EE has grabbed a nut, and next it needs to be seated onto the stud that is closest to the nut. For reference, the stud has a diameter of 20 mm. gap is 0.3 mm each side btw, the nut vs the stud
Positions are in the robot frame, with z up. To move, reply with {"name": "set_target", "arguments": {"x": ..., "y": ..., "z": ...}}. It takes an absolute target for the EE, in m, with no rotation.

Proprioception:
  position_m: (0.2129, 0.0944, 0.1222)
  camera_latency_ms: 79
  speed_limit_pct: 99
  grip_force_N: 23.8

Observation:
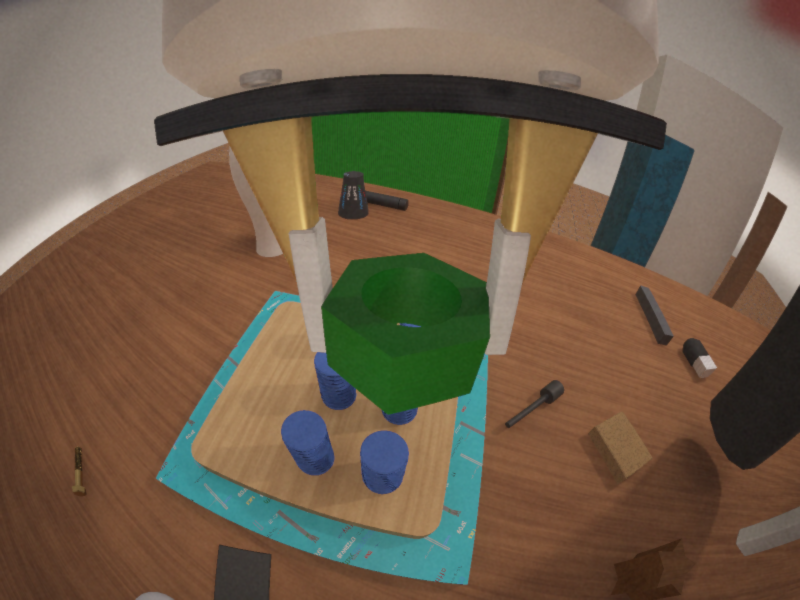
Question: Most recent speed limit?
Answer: 99%
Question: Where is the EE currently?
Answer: (0.2129, 0.0944, 0.1222)
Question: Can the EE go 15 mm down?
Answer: {"name": "set_target", "arguments": {"x": 0.2129, "y": 0.0944, "z": 0.1072}}
